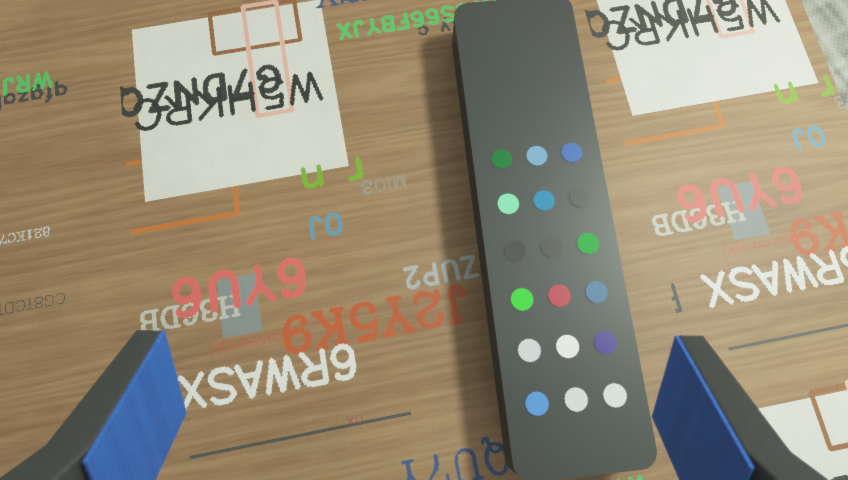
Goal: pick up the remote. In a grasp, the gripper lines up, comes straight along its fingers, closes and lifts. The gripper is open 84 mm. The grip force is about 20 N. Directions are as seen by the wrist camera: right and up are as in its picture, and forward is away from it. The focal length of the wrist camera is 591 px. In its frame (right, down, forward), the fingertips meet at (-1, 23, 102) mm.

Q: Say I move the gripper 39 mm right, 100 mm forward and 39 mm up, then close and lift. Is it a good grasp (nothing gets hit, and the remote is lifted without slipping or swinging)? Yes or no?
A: Yes
